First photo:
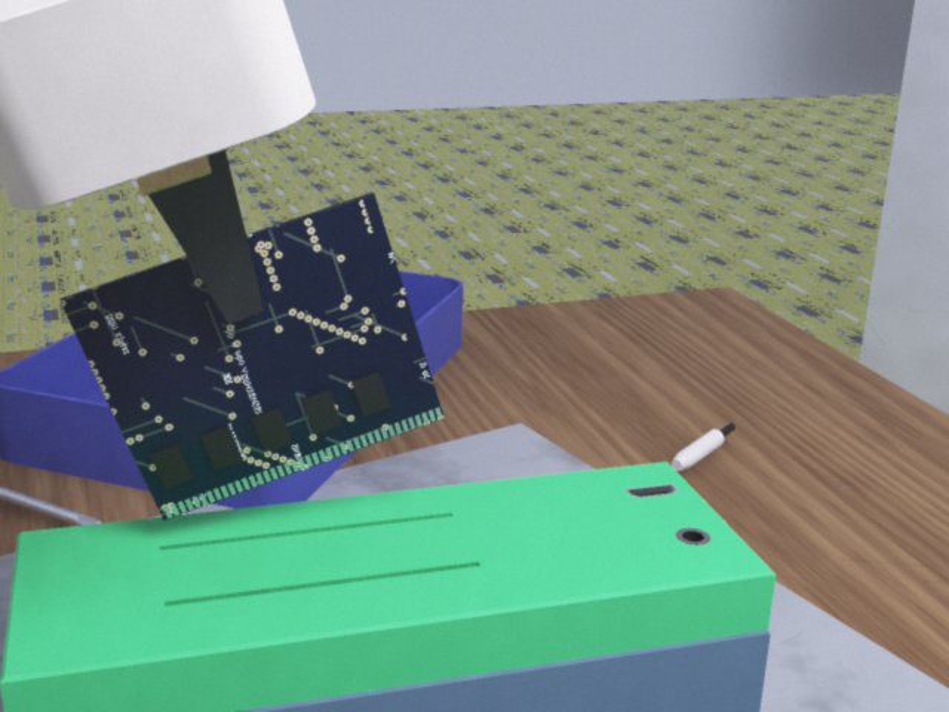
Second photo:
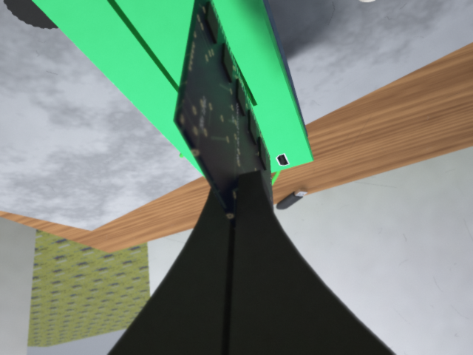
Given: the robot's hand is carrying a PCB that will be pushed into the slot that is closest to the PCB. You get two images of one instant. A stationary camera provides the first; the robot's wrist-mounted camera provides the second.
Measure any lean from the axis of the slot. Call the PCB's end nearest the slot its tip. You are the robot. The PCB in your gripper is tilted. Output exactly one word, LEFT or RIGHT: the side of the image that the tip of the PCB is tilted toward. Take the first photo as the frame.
RIGHT
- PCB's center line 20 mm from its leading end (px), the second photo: (241, 116)
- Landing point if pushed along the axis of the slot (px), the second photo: (233, 46)
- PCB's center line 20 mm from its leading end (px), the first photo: (282, 407)
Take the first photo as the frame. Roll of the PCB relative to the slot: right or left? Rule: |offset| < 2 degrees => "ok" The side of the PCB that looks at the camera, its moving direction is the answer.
ok
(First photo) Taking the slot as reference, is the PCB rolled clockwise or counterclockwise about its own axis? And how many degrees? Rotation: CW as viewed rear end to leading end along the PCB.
1 degree clockwise
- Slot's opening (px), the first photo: (310, 530)
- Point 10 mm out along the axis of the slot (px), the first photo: (310, 499)
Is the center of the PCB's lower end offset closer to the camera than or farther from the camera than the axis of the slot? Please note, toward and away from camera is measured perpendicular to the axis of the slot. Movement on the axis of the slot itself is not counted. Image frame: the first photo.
Farther
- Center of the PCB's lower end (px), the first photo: (305, 467)
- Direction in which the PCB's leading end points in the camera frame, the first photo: [0.24, 0.84, 0.48]
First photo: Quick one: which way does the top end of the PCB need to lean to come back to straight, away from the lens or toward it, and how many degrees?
Away from the lens, 6°
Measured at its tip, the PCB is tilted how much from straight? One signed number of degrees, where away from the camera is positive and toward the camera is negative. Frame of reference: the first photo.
+6°
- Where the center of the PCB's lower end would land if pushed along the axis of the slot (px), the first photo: (307, 526)
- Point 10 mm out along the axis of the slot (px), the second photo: (231, 68)
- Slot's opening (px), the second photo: (227, 49)
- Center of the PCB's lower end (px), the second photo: (240, 82)
